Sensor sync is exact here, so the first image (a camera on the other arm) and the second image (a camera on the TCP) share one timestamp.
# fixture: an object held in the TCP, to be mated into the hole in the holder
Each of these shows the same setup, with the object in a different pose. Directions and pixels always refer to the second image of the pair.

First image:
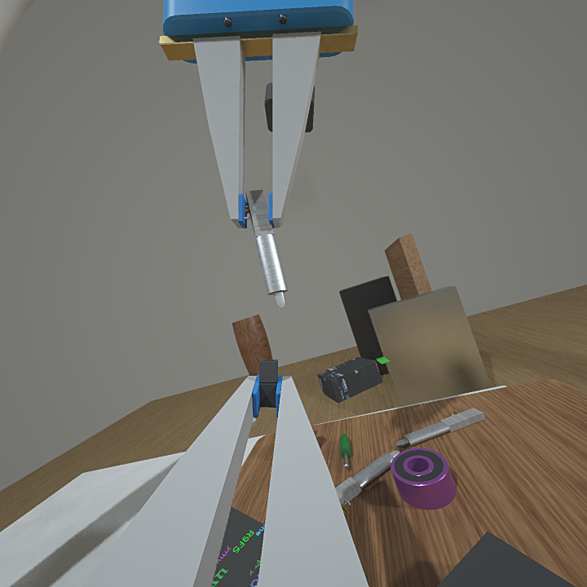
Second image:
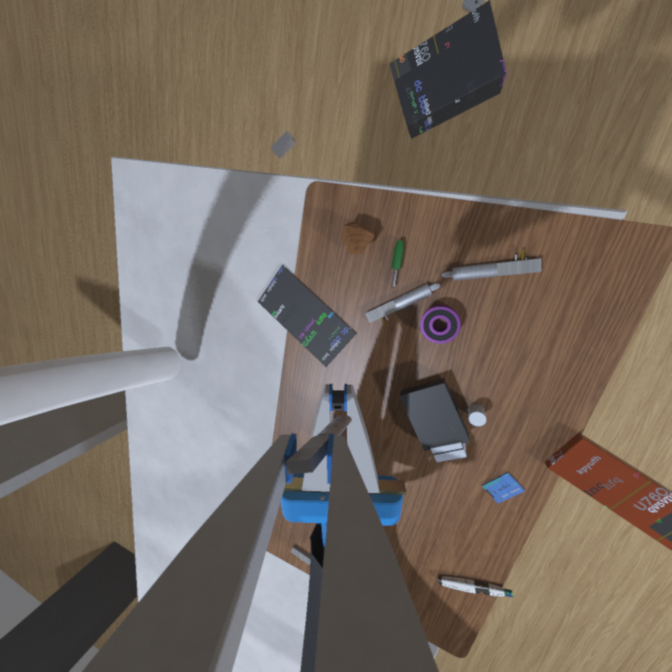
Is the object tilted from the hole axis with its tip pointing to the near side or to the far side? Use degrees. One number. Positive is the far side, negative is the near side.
14.4

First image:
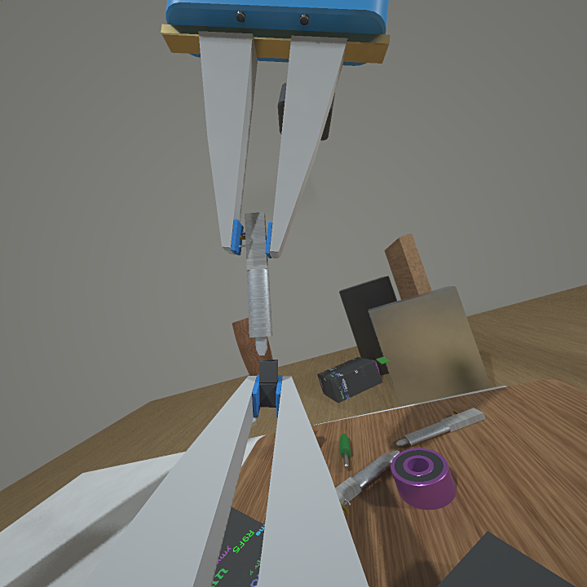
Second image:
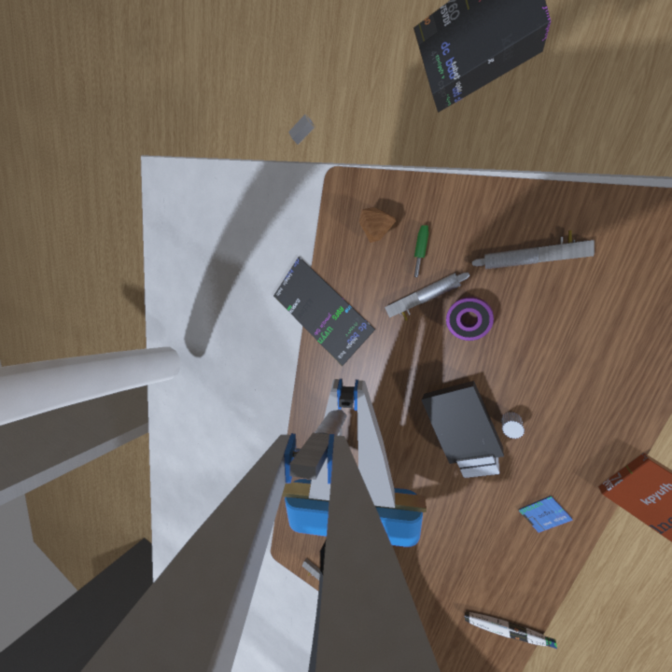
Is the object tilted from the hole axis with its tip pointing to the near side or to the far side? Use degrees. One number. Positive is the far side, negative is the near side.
7.7

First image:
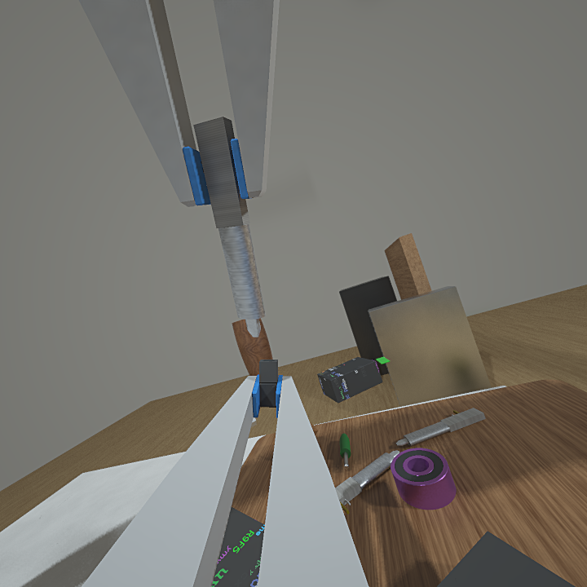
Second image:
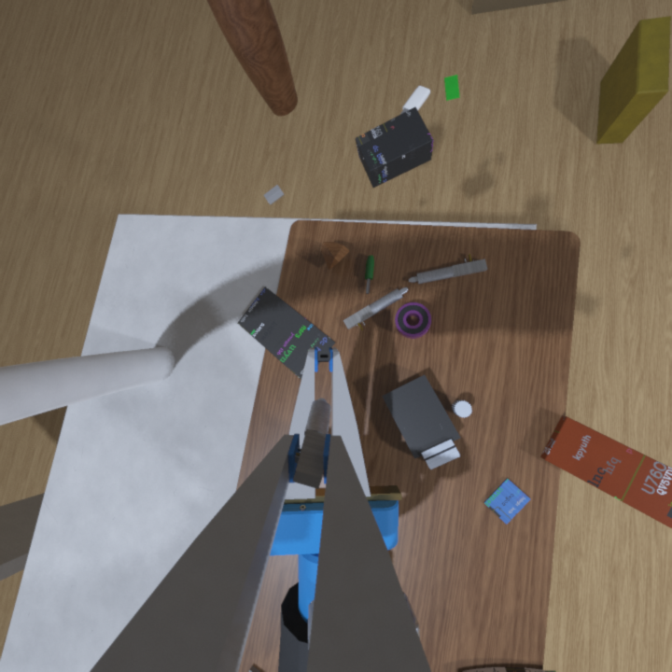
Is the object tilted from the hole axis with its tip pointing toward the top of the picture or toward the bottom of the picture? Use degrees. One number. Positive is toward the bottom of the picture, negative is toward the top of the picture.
-20.9

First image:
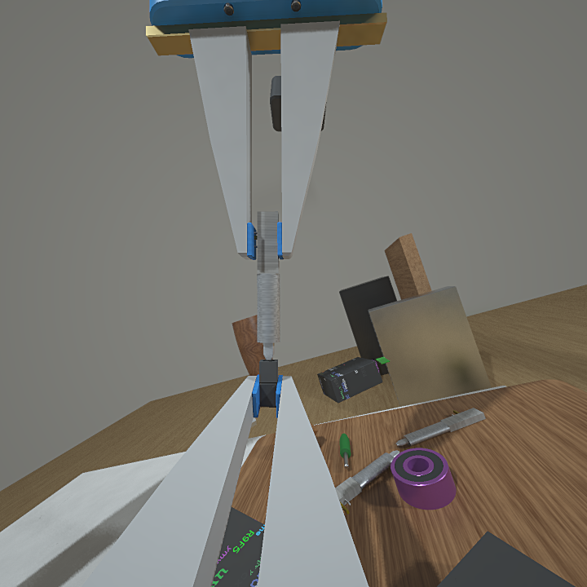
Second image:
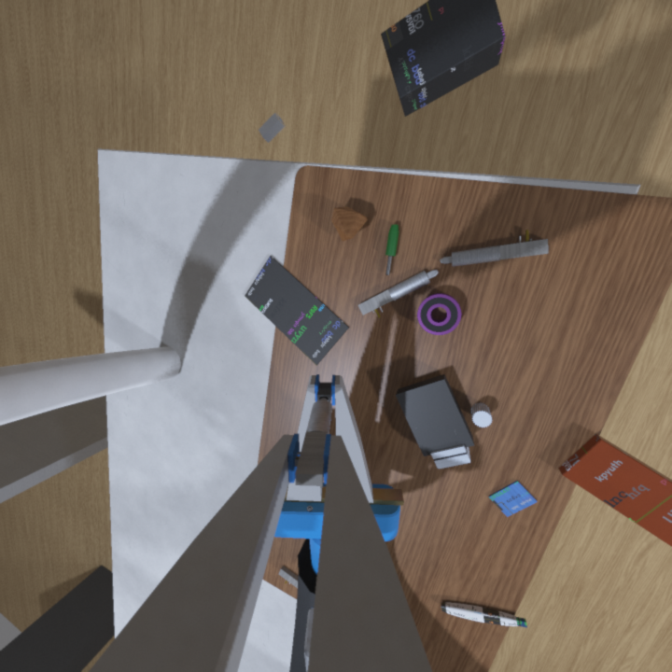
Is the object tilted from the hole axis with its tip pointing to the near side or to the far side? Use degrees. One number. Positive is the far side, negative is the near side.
0.0

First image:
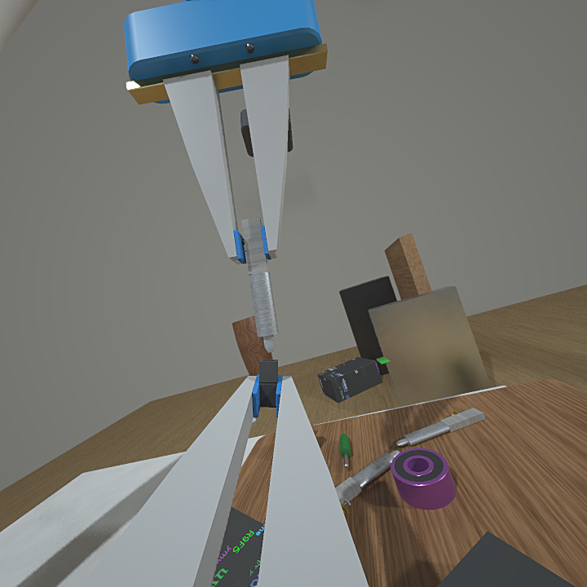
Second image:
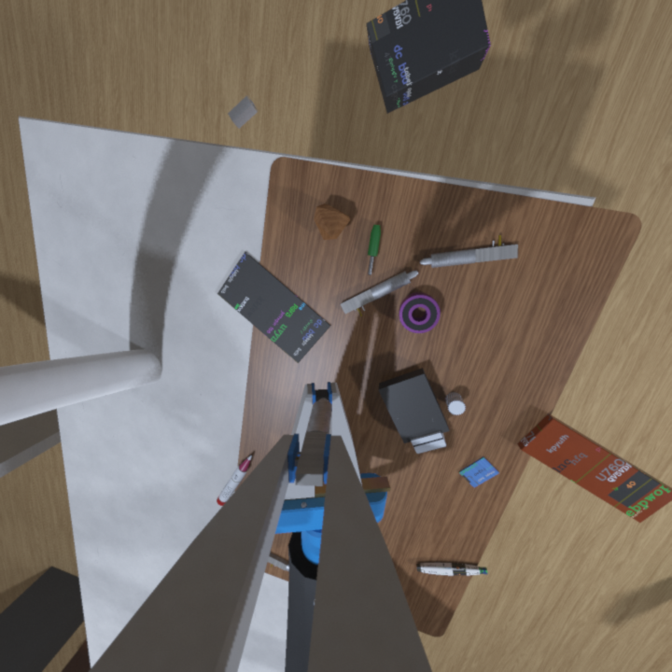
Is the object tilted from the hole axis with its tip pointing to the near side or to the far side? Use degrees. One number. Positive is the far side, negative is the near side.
6.0
